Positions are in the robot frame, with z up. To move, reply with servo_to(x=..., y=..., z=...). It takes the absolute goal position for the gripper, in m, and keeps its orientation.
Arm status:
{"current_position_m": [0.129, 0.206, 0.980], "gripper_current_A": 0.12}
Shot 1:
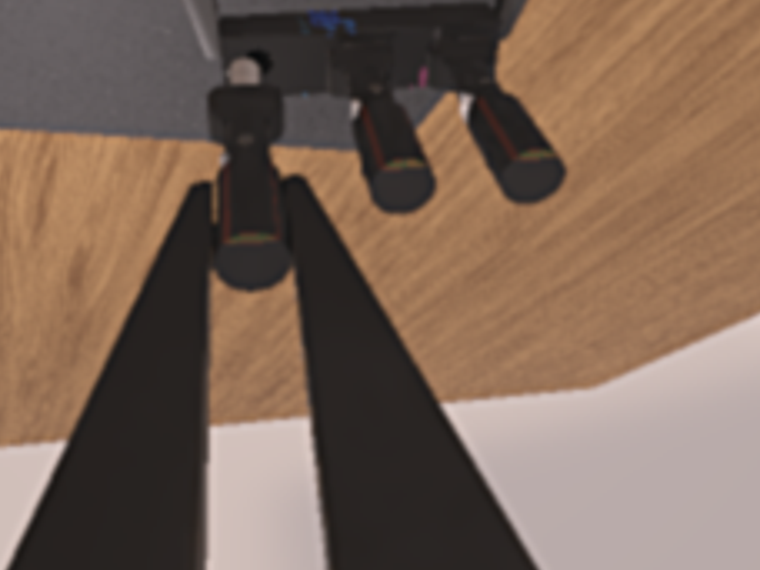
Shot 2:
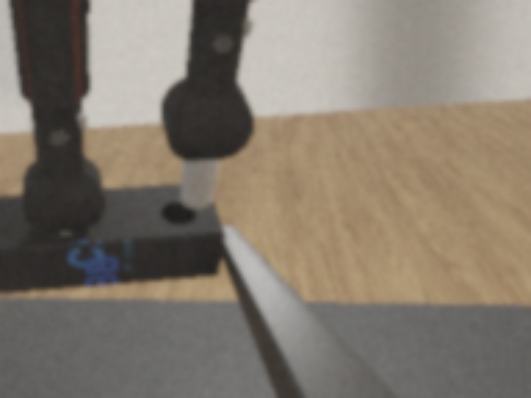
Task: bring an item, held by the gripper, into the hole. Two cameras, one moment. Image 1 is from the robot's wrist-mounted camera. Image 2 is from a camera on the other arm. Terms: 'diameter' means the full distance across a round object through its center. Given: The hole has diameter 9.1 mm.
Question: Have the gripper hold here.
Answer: servo_to(x=0.129, y=0.206, z=0.980)
